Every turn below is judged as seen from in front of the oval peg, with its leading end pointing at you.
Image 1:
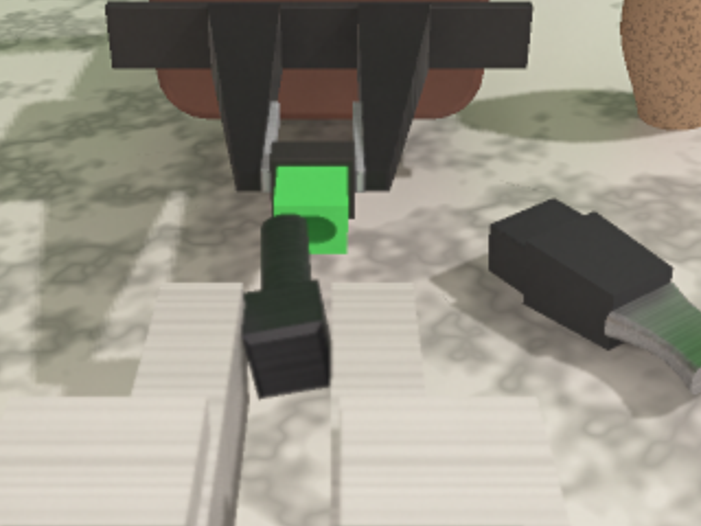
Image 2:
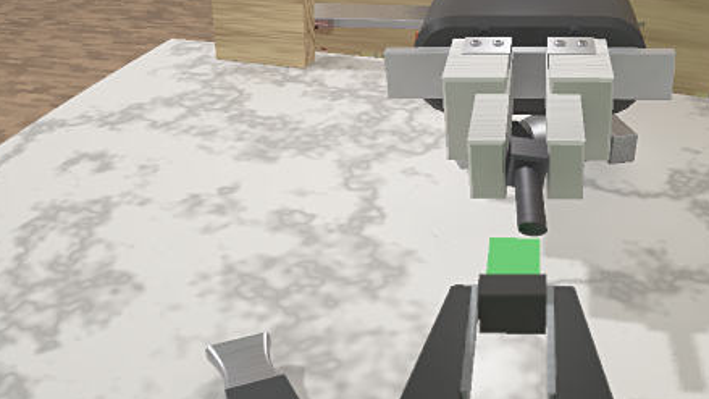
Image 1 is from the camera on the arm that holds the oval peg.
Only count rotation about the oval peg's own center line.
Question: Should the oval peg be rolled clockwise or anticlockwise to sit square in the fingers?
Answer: anticlockwise
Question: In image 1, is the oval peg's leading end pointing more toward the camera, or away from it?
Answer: away
